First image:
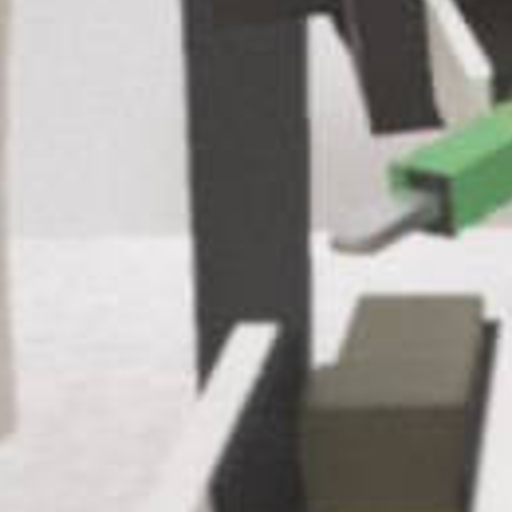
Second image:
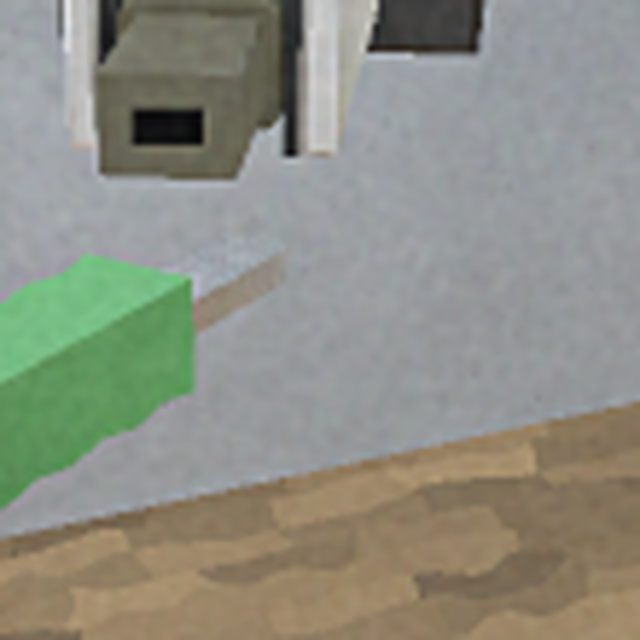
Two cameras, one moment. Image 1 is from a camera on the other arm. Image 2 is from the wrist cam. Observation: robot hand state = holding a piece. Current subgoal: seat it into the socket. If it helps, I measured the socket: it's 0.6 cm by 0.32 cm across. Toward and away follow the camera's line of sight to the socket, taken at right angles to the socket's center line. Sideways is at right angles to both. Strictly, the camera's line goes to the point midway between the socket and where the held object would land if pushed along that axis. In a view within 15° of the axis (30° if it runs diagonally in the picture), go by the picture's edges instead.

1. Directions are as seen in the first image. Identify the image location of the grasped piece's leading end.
[341, 247]
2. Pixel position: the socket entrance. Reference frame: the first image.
[423, 337]
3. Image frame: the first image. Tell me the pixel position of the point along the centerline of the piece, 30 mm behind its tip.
[484, 164]
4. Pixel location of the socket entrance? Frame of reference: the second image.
[167, 126]
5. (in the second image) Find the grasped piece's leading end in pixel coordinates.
[273, 248]
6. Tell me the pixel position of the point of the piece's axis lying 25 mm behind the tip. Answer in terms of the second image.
[51, 372]
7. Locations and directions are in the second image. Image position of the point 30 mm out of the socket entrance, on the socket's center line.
[97, 266]
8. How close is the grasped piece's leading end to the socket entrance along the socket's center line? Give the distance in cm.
2.40 cm
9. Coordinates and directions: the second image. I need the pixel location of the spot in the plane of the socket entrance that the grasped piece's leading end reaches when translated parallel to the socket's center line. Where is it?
[309, 137]
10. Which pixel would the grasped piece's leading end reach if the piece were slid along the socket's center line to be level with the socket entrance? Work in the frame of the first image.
[301, 344]
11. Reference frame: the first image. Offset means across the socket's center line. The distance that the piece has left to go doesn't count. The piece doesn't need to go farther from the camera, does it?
No, it doesn't.
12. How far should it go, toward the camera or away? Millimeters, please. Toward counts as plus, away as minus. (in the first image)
+4.8 mm
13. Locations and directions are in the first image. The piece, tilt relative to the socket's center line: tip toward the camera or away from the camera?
Away
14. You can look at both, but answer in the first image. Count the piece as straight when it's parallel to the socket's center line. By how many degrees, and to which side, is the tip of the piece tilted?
24.9° to the left
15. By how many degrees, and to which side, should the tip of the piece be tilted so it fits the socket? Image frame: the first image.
24.9° to the right
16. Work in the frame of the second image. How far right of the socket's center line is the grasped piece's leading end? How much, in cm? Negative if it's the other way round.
1.09
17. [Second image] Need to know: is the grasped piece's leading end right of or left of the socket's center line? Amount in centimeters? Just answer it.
Right, 1.09 cm
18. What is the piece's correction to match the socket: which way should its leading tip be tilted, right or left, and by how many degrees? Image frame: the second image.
Left, 25.0 degrees
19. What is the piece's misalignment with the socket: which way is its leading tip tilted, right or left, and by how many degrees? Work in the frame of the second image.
Right, 25.0 degrees
